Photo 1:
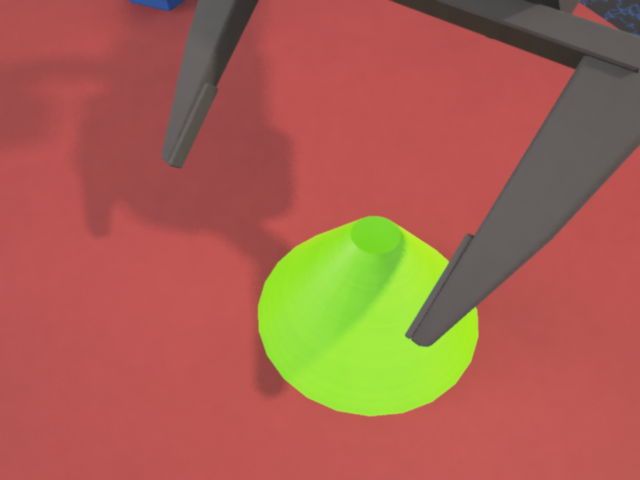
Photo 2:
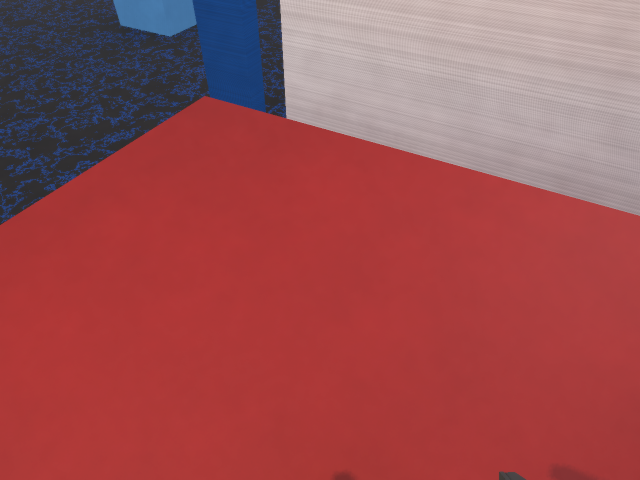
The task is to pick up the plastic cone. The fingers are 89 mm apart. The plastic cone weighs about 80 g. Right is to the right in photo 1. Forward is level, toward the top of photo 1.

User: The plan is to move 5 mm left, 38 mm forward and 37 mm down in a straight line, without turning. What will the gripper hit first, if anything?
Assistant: The plastic cone
